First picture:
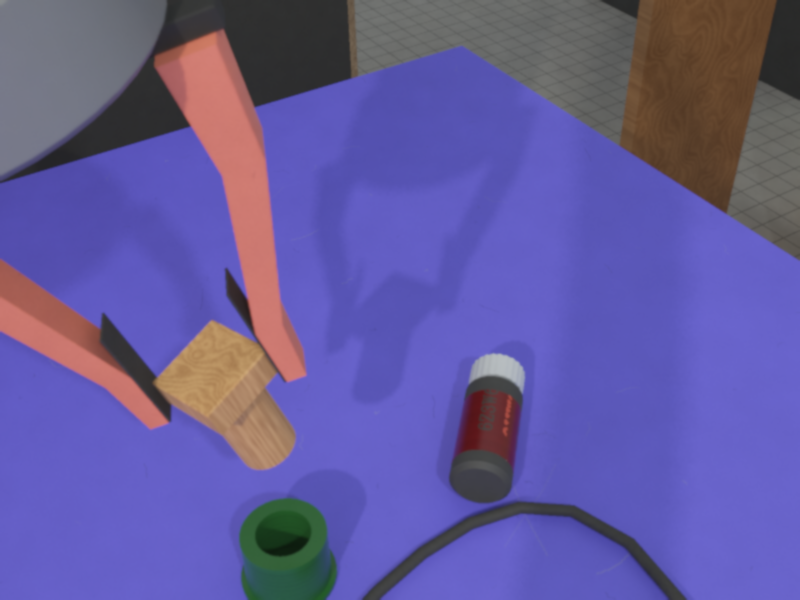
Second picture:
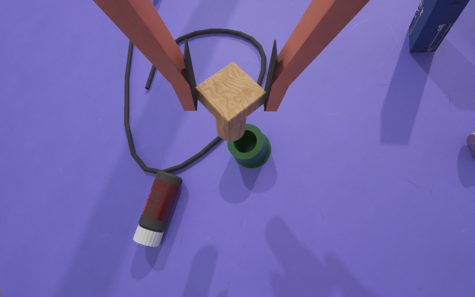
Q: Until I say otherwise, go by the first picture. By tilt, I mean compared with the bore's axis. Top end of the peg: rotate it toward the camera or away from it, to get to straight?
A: Away
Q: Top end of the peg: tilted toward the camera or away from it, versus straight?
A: Toward
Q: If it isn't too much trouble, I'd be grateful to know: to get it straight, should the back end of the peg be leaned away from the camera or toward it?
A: Away
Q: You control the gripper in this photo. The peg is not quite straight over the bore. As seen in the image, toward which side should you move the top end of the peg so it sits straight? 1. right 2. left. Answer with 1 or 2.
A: 1
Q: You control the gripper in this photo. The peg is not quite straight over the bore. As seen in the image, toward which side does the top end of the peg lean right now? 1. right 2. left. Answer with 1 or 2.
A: 2
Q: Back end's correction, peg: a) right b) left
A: a
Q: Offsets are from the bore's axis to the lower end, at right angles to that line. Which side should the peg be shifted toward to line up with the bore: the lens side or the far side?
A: the lens side
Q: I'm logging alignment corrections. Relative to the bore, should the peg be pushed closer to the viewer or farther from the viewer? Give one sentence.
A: It should be pushed closer to the viewer.
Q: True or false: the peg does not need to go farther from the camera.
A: True
